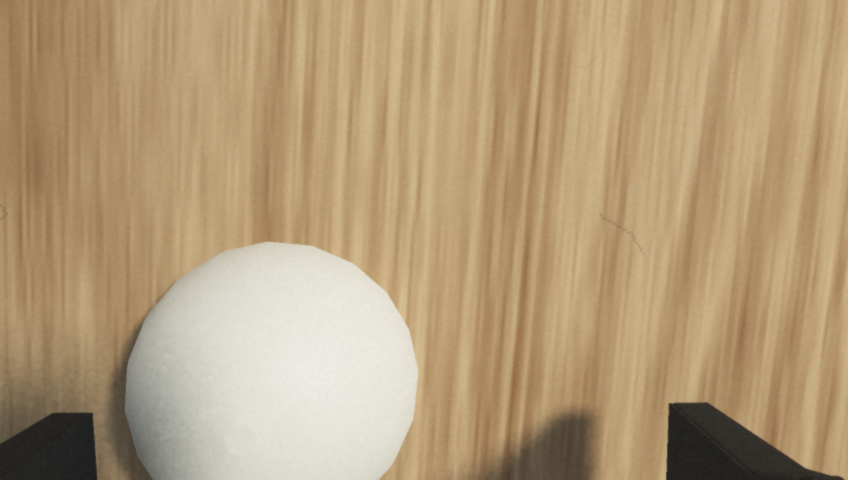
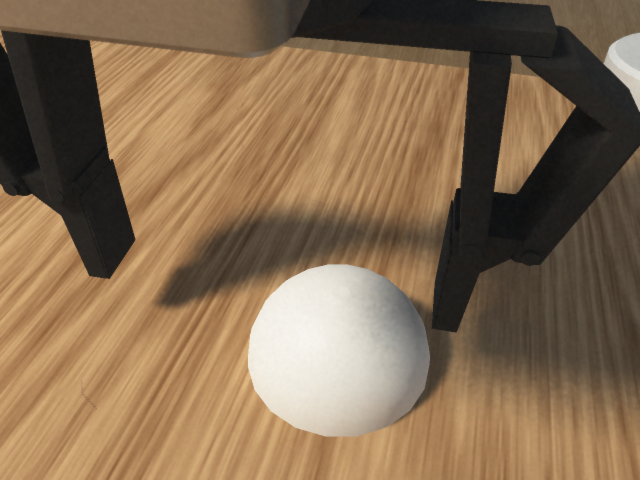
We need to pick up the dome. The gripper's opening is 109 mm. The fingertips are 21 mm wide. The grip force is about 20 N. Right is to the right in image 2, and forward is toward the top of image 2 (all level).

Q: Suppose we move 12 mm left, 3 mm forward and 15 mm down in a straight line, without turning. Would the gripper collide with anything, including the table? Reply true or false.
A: true
